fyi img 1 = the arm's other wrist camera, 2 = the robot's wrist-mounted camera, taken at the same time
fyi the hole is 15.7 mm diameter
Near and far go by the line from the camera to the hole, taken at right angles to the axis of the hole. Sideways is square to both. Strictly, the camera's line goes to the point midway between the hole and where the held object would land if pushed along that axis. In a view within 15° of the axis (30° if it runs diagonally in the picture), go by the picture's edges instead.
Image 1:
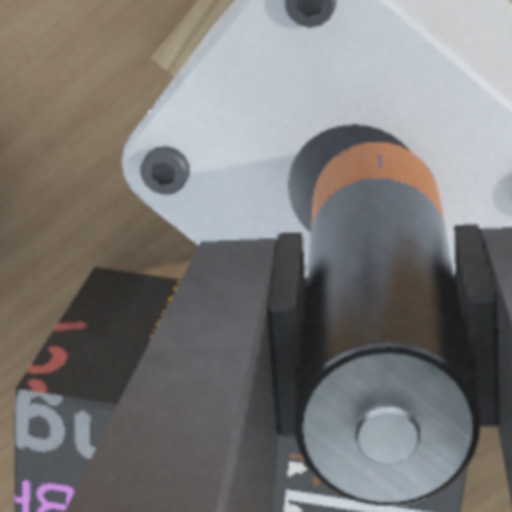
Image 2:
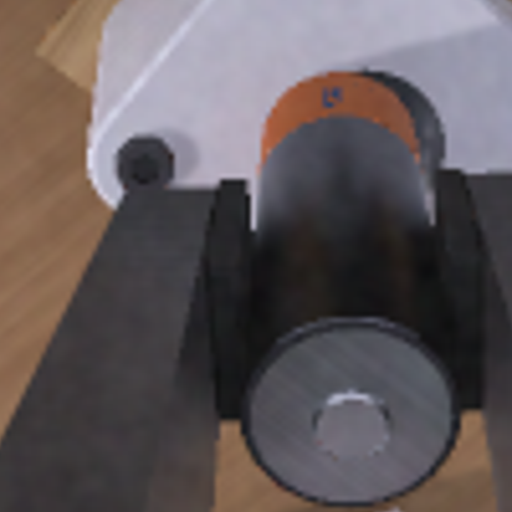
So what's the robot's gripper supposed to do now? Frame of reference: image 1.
Swing the held component's rear end 5° to the left and 4° further from the camera, pivoting on its tip. Move the held component 2.6 mm to the left and 0.5 mm nearer to the camera. Then slide it straight in.
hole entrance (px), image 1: (356, 189)
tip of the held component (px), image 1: (376, 201)
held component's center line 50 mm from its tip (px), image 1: (387, 429)
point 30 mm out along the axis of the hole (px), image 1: (325, 312)
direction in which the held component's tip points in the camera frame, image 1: [0.03, -0.33, 0.94]
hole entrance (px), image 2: (362, 151)
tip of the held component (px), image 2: (338, 144)
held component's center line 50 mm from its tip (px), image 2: (351, 418)
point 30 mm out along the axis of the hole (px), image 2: (413, 274)
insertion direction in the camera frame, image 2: [-0.07, -0.29, 0.95]
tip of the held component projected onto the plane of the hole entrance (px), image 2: (337, 141)
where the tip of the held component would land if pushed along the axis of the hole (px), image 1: (376, 198)

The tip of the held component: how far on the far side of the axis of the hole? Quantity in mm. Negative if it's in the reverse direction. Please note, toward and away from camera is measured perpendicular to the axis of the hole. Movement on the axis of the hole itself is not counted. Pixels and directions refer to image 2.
-1.8

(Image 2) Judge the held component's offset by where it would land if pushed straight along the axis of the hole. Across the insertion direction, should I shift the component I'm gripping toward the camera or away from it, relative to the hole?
I should shift it away from the camera.
